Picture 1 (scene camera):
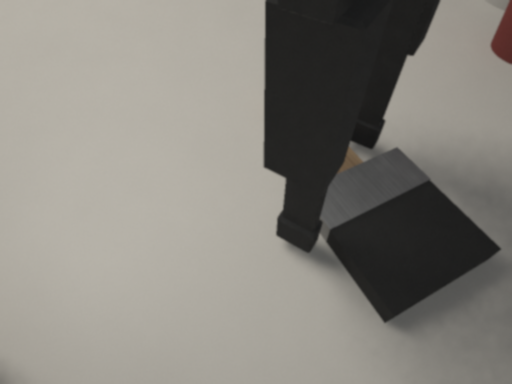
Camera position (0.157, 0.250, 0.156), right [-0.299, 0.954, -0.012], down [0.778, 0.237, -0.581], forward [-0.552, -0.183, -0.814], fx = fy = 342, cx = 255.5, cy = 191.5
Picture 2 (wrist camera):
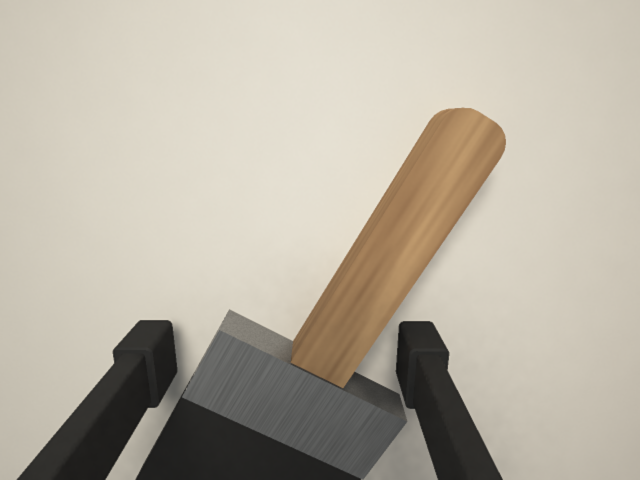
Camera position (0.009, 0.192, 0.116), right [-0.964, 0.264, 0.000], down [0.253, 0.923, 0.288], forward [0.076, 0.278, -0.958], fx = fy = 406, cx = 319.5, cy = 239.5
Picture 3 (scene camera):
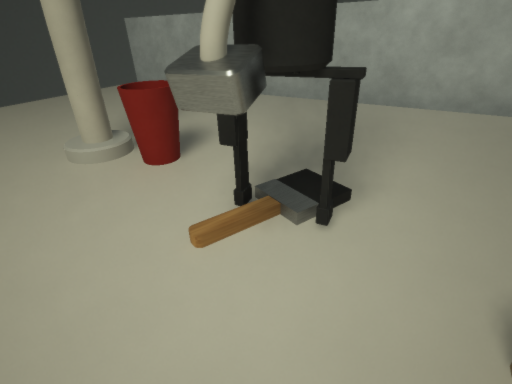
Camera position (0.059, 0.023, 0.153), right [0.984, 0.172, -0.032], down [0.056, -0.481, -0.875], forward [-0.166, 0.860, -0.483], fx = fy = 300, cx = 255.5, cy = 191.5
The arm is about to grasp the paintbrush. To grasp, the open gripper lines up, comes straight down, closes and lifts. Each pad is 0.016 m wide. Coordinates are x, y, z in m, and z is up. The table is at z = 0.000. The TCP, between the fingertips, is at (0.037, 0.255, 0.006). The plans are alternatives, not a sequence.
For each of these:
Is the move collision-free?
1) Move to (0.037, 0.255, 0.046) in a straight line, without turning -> Yes.
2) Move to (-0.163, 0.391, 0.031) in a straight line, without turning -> No.
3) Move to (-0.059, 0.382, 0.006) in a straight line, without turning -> No.
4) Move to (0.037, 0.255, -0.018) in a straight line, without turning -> No.
